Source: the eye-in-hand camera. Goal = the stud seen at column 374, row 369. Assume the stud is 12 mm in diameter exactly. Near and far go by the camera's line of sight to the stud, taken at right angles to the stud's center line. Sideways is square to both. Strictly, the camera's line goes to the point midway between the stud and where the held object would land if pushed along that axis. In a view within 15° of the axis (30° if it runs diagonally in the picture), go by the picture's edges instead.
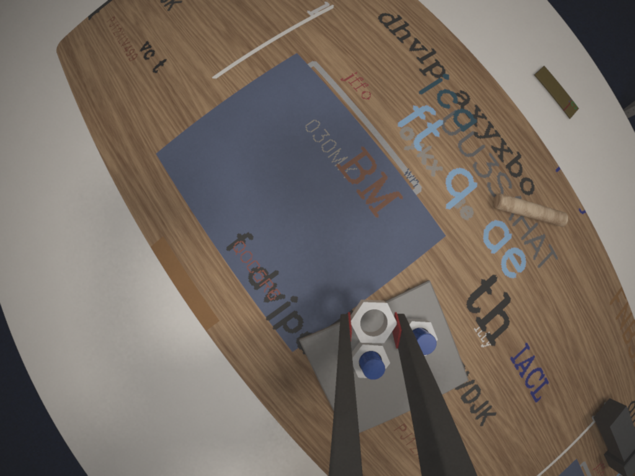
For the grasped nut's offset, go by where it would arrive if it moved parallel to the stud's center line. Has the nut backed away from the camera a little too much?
No

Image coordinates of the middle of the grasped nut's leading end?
(370, 319)

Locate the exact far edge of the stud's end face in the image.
(379, 378)

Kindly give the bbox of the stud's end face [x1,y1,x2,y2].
[362, 359, 385, 379]

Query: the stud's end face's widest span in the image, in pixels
23 px

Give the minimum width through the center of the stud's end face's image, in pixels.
20 px

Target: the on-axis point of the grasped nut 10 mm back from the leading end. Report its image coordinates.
(373, 322)

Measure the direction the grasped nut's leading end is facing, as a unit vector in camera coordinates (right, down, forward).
[0.01, 0.06, 1.00]

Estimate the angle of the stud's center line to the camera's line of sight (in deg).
20°

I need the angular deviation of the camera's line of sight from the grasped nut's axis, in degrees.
13°

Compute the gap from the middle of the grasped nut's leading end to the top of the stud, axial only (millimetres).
1 mm

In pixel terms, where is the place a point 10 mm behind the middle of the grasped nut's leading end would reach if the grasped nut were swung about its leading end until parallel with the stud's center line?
(373, 322)

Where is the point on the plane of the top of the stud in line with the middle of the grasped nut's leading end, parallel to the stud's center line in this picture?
(370, 318)
